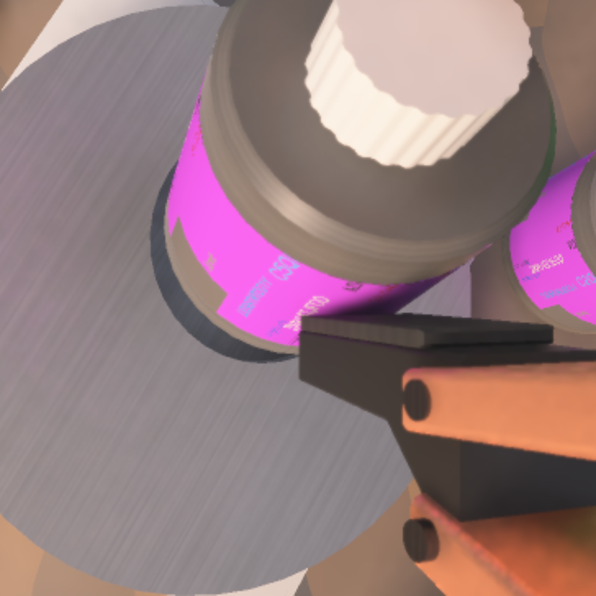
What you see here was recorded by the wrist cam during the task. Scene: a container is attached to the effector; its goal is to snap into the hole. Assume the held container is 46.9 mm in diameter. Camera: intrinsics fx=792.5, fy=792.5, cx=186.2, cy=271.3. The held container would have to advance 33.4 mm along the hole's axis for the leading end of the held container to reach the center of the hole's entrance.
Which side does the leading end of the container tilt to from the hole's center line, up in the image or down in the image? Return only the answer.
down

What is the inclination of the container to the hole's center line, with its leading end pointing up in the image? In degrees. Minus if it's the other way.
-20.0

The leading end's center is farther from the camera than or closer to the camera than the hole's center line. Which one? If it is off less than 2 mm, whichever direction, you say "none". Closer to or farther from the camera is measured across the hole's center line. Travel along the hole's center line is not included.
closer

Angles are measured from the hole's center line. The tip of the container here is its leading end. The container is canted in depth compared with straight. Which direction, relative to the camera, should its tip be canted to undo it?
Toward the camera

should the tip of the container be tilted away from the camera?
no

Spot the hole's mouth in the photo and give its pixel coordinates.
(267, 241)

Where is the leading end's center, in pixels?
(286, 235)

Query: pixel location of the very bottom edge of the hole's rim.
(277, 362)

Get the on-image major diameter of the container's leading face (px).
228 px

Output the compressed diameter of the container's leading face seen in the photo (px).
202 px

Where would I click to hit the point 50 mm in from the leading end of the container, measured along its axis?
(388, 91)

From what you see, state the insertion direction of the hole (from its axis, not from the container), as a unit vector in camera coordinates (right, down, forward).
[-0.32, 0.00, 0.95]

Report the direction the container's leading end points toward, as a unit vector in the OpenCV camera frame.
[-0.15, 0.33, 0.93]

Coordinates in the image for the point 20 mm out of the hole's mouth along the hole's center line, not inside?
(306, 238)

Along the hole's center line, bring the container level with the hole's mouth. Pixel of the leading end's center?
(221, 241)
